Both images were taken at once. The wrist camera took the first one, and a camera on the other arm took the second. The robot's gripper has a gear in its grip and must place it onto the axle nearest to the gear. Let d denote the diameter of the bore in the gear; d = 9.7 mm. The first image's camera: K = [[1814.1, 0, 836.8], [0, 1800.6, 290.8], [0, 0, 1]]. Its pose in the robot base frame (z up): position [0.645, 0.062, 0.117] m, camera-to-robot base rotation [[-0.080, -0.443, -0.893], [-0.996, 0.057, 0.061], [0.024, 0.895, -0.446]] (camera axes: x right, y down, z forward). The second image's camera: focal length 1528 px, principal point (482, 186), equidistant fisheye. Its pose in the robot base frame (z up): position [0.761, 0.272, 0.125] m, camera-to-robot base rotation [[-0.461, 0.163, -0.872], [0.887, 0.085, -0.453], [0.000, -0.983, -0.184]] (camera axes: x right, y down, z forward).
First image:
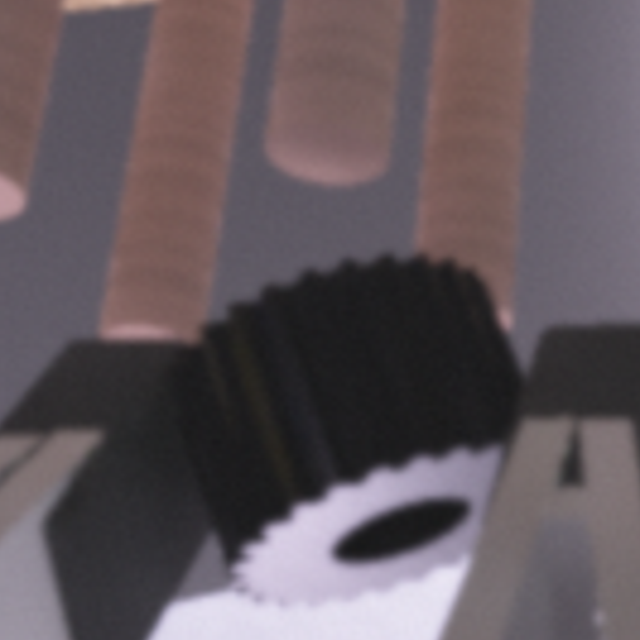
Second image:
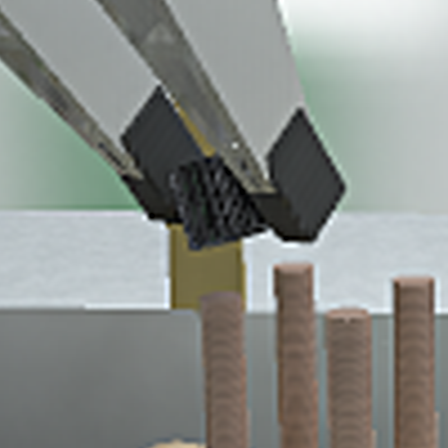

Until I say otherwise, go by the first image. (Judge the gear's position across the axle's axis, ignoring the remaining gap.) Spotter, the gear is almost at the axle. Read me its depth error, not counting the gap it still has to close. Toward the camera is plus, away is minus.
-7 mm
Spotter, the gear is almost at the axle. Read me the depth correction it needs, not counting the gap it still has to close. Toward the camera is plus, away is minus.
+7 mm
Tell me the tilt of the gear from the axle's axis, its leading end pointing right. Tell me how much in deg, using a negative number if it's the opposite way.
-21.9
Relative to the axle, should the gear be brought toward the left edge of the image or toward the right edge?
It should be brought toward the left edge.
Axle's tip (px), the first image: (327, 154)
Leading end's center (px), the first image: (334, 341)
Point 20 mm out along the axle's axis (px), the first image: (295, 425)
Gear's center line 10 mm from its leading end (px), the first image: (379, 466)
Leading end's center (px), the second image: (246, 234)
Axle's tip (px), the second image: (221, 296)
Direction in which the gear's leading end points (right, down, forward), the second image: [0.30, 0.95, -0.06]
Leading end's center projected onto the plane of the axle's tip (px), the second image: (248, 288)
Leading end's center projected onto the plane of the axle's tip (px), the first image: (349, 208)
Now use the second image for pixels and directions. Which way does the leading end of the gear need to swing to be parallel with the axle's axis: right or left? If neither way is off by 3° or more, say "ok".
Left
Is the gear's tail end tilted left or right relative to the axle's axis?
Left
